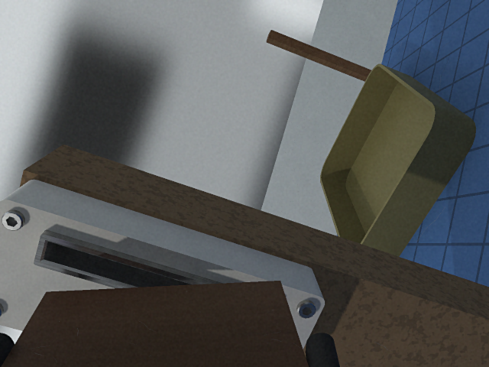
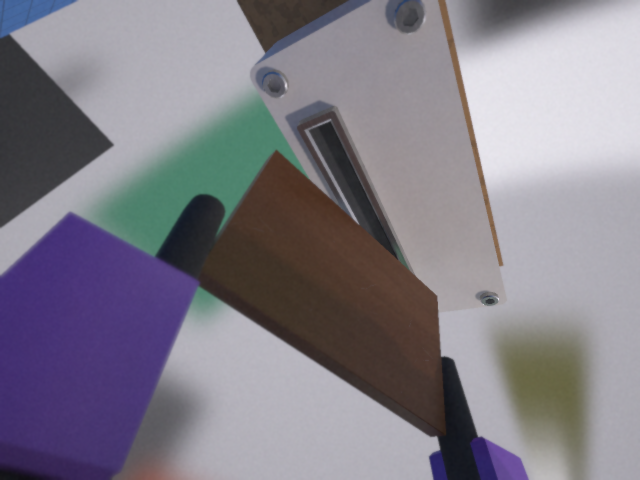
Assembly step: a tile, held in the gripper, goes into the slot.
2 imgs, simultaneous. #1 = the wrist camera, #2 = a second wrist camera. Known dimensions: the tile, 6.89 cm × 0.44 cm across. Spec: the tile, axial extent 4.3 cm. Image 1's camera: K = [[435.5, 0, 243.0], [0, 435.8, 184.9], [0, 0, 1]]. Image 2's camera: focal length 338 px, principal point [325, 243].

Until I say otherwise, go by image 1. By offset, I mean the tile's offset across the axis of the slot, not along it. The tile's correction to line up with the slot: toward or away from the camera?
Away

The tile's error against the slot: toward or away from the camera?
Toward

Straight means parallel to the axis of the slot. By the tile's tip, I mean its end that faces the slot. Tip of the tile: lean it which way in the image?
Right

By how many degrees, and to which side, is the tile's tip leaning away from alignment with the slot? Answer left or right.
3 degrees, left

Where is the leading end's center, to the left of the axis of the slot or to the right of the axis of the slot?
right

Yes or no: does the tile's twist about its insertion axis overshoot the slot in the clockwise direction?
No

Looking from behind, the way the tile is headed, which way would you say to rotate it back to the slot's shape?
Clockwise.

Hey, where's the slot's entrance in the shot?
[159, 285]

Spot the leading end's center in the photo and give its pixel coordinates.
[166, 291]

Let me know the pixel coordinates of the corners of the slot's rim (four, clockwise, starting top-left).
[47, 242], [268, 308], [261, 324], [42, 260]

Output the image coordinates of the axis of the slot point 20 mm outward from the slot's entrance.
[148, 325]

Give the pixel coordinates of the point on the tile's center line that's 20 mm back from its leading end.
[160, 335]

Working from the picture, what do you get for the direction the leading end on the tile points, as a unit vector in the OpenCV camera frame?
[-0.09, -0.33, 0.94]

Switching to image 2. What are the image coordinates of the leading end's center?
[361, 234]

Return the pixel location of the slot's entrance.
[371, 228]

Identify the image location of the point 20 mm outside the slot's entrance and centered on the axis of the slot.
[365, 277]

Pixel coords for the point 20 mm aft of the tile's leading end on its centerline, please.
[352, 285]

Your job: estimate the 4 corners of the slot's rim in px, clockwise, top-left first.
[307, 131], [329, 122], [414, 295], [398, 297]

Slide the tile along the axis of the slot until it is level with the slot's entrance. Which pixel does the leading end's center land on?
[363, 223]

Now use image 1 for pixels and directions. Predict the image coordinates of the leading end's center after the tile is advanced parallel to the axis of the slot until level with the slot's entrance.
[168, 283]
